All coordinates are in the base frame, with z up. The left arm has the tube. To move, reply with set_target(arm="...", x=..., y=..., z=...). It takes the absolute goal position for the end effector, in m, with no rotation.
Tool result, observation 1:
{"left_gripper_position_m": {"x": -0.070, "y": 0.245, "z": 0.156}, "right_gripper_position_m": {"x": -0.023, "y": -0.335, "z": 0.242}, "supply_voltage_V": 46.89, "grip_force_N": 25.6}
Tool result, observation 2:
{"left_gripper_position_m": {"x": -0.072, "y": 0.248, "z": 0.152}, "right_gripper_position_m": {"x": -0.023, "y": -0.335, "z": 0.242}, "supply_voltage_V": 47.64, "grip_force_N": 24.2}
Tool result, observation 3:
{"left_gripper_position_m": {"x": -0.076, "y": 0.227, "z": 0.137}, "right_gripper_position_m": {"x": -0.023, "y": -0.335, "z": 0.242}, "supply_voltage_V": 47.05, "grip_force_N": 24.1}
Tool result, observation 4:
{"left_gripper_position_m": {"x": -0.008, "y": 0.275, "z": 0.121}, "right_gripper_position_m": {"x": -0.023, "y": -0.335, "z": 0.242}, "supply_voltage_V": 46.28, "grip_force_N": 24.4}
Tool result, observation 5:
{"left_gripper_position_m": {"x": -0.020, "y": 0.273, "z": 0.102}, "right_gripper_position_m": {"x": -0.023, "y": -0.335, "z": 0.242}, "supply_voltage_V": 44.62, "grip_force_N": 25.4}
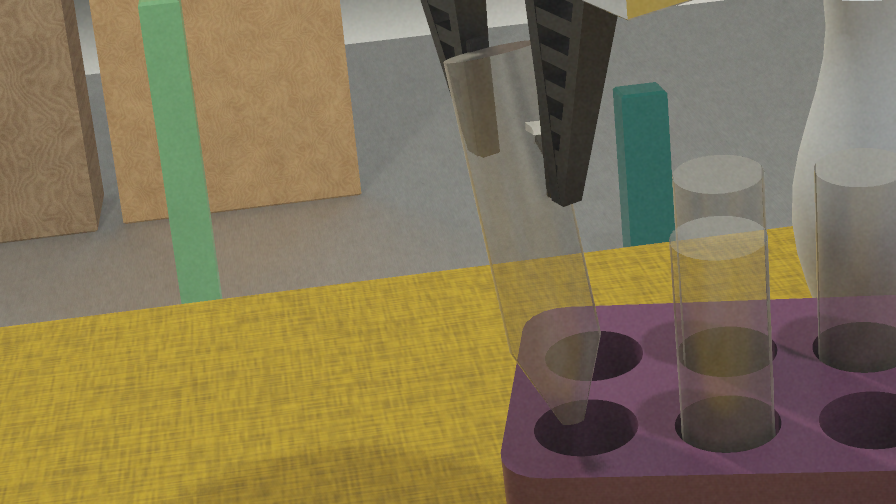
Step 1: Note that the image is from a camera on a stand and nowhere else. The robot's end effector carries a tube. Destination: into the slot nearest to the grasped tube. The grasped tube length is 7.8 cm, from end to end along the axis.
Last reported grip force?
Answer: 25.4 N

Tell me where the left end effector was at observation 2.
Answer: {"x": -0.072, "y": 0.248, "z": 0.152}

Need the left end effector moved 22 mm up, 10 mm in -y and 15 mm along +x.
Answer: set_target(arm="left", x=-0.005, y=0.263, z=0.124)
